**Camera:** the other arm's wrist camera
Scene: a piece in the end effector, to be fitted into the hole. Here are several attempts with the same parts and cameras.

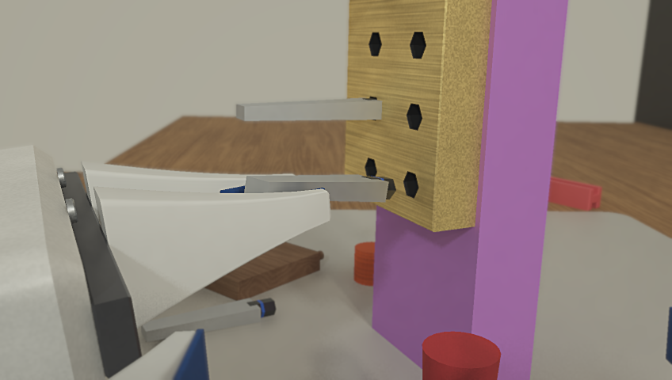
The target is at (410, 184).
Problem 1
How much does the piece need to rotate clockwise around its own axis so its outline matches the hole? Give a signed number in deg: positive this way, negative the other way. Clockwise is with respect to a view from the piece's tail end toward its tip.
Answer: 0

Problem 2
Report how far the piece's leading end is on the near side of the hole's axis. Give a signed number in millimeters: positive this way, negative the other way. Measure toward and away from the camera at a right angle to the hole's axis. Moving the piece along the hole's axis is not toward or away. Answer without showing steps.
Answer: -4.8

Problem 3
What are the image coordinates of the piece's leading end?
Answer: (387, 188)

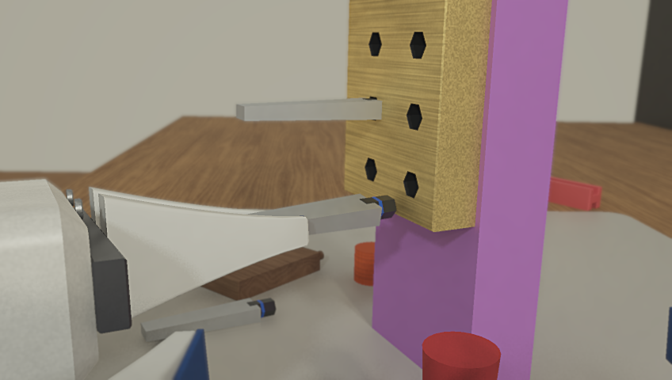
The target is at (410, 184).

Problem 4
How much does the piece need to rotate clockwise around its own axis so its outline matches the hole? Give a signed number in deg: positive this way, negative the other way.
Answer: -9

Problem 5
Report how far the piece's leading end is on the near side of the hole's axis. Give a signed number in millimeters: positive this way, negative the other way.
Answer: -10.6

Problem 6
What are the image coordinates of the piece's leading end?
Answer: (390, 206)

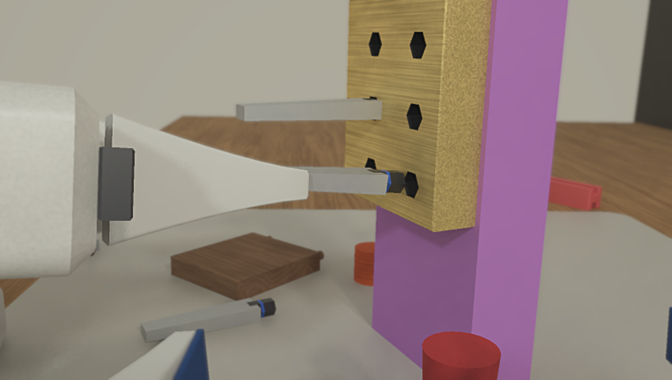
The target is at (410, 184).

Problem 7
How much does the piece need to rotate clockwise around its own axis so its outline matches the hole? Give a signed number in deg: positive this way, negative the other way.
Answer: 0

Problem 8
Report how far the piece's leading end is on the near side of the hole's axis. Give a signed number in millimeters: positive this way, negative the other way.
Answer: -5.7

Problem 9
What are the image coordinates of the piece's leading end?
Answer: (399, 181)

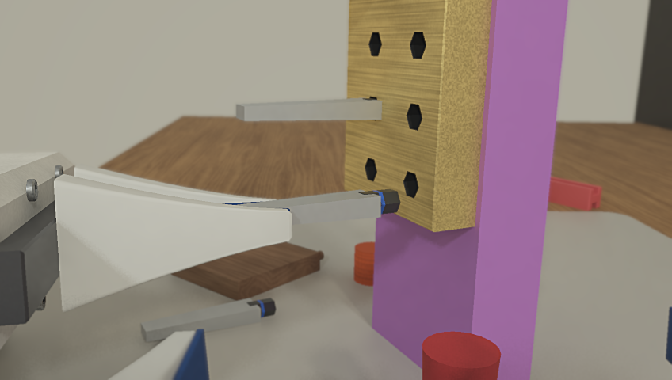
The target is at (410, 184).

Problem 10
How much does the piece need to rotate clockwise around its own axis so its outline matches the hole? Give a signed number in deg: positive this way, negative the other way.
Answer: +3

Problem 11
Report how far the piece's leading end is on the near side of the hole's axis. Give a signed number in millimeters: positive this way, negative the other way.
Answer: +3.1

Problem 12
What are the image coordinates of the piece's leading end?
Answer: (394, 200)

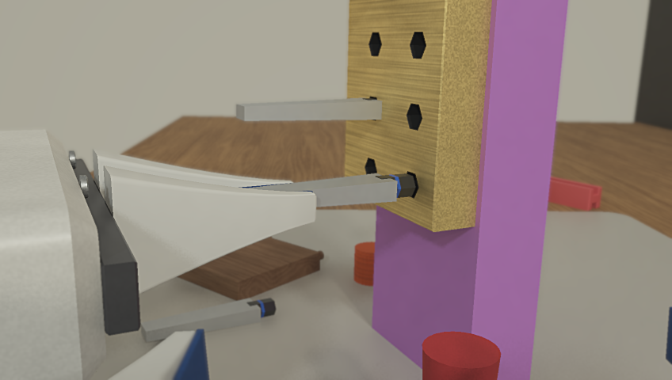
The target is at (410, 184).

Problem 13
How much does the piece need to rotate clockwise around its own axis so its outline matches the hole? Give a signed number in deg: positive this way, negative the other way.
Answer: 0

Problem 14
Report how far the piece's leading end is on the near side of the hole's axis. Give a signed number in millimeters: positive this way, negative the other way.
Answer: 0.0

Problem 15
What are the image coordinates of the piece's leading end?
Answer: (409, 184)
